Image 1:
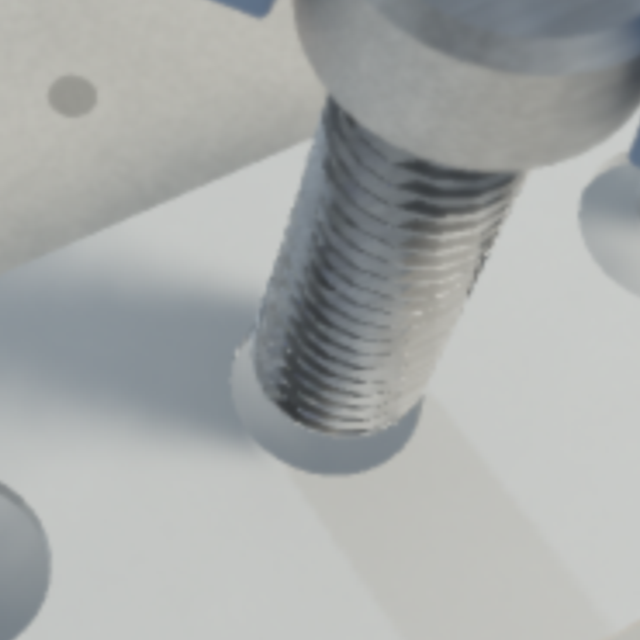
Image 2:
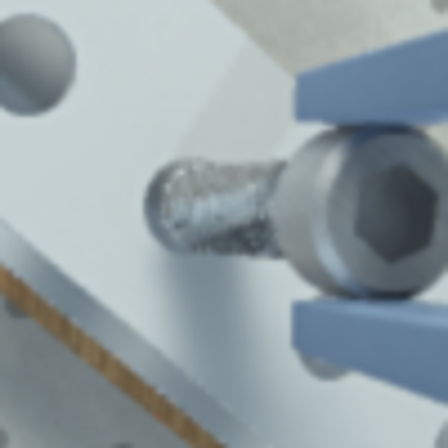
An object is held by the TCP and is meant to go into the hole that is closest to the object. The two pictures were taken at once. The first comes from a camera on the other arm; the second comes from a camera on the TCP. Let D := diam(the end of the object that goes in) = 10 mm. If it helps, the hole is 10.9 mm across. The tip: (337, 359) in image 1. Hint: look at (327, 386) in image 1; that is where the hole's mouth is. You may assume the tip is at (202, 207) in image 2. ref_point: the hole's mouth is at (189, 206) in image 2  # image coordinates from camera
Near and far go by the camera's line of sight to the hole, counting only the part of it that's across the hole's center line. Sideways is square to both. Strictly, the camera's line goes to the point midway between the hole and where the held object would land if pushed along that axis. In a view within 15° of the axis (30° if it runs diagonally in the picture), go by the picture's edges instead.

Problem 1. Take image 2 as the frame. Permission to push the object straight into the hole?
Yes. It's lined up and straight, so guide it straight in.
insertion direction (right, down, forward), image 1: [-0.03, 0.48, 0.88]
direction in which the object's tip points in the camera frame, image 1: [-0.03, 0.48, 0.88]
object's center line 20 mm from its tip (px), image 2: (283, 209)
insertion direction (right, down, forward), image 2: [-0.43, -0.02, 0.90]
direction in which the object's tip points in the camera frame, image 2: [-0.43, -0.02, 0.90]
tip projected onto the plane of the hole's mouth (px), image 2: (189, 206)
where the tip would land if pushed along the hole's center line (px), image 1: (327, 386)
